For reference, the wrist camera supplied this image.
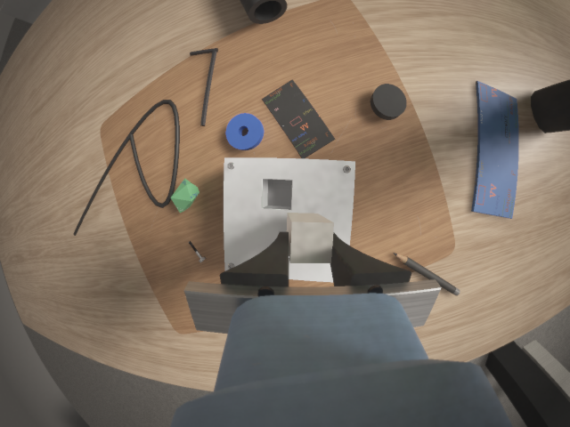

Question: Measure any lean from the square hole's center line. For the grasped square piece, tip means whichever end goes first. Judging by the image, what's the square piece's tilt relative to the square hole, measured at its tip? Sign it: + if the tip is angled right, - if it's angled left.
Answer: -11°
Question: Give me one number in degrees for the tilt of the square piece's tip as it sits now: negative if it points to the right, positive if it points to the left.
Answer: +11°
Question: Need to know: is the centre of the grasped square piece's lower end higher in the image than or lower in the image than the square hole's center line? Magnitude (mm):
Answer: Lower, 20.5 mm
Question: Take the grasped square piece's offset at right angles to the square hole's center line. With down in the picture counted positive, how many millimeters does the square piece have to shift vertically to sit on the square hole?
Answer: -20.5 mm
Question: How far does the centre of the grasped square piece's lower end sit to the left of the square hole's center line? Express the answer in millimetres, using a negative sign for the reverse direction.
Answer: -17.6
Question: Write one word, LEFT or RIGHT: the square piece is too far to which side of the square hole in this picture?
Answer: RIGHT
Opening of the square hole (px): [276, 194]
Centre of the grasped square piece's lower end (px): [301, 228]
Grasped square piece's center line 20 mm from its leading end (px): [305, 234]
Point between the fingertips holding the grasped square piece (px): [306, 235]
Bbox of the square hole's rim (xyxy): [261, 179, 292, 209]
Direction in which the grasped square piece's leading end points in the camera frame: [-0.04, -0.10, 0.99]
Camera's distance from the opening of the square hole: 15.8 cm
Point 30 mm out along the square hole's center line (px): [266, 198]
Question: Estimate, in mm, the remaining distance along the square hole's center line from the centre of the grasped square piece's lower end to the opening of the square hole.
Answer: Can't tell exactly when looking along the axis: roughly 0 to 13 mm. A side view would settle it.
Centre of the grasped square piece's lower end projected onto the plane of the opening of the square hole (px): [302, 225]
